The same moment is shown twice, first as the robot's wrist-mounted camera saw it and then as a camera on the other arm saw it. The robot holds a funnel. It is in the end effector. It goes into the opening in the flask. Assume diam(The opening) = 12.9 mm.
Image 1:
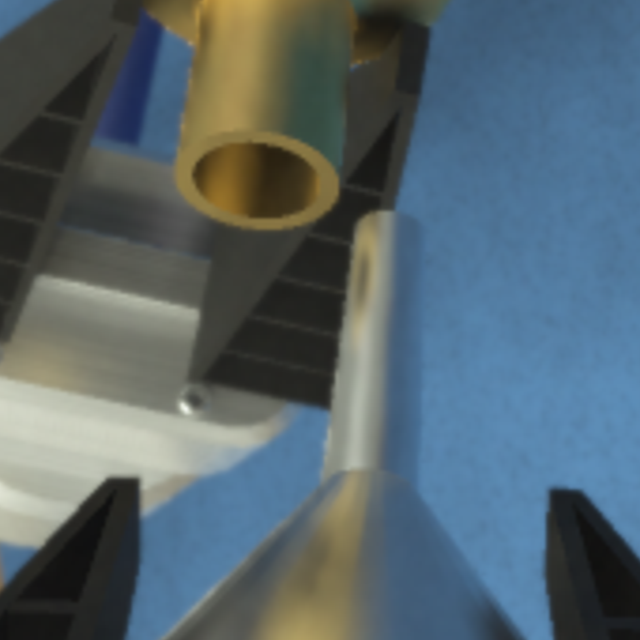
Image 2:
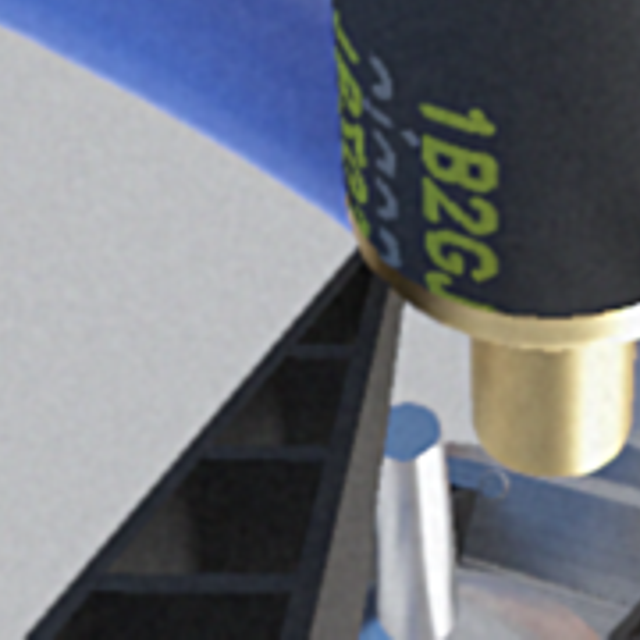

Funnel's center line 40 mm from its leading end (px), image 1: x=361, y=594
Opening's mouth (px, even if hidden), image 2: x=550, y=410
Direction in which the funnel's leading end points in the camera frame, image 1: [0.08, -0.72, 0.68]
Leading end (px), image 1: x=390, y=232
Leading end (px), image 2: x=405, y=431
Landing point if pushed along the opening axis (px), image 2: x=405, y=426
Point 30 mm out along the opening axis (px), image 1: x=221, y=448
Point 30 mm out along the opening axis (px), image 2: x=548, y=593
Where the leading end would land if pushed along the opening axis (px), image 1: x=391, y=226
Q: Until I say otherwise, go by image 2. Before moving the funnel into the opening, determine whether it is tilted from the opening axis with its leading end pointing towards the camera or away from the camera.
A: Towards
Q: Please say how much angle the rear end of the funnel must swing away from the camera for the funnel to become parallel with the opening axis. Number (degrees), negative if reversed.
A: -2
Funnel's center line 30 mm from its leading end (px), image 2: x=418, y=606
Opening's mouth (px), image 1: x=256, y=181
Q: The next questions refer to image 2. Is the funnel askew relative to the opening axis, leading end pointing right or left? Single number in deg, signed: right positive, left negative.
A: -1
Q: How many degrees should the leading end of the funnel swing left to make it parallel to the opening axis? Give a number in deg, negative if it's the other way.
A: -1
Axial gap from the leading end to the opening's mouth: 1 mm
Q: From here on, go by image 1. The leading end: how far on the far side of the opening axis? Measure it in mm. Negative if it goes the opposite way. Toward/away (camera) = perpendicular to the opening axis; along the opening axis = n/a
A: 5
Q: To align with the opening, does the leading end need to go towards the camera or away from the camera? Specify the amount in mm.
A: Towards, 5 mm
